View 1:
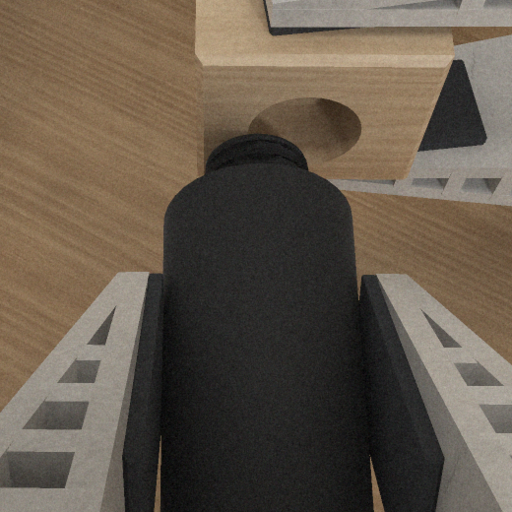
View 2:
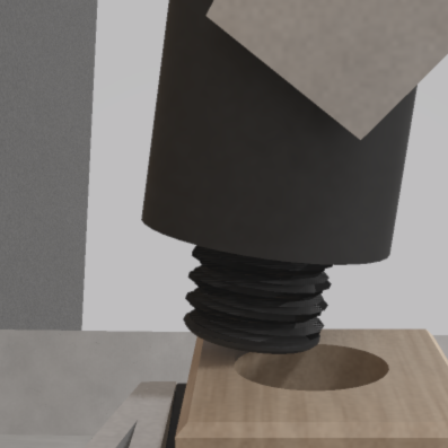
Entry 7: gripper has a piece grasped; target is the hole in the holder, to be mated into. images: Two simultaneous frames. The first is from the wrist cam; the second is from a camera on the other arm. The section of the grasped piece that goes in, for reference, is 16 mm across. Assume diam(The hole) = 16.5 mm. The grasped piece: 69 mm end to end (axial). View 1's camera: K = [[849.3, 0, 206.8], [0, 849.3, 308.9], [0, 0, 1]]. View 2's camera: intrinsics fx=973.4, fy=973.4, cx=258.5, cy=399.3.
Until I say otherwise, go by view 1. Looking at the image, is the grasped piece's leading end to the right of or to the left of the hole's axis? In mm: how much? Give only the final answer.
7.3 mm left
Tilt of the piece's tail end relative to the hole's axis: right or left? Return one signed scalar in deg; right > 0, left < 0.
1
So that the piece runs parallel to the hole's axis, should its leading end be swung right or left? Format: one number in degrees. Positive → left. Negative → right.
-1
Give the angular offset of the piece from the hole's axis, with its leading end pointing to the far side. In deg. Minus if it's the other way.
8
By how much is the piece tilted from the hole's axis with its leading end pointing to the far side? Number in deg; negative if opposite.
8
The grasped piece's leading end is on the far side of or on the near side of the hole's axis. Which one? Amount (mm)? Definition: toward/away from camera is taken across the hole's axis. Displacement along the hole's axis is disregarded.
5.7 mm to the far side
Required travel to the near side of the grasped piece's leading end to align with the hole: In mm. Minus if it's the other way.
5.7
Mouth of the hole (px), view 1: x=304, y=133
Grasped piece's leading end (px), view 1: x=255, y=167
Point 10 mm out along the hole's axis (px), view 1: x=306, y=192
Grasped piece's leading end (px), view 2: x=251, y=333
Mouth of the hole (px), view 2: x=311, y=365
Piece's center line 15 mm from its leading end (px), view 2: x=271, y=200
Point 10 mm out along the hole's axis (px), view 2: x=313, y=273
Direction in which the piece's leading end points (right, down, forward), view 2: [-0.14, 0.93, 0.34]
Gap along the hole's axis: 1.7 mm
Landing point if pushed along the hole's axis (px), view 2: x=251, y=347
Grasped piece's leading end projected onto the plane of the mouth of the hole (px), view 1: x=255, y=158
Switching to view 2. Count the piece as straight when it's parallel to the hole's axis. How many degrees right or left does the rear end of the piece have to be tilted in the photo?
8° left.
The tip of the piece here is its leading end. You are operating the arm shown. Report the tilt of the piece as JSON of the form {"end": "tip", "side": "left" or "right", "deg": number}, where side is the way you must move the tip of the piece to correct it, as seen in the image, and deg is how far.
{"end": "tip", "side": "right", "deg": 8}
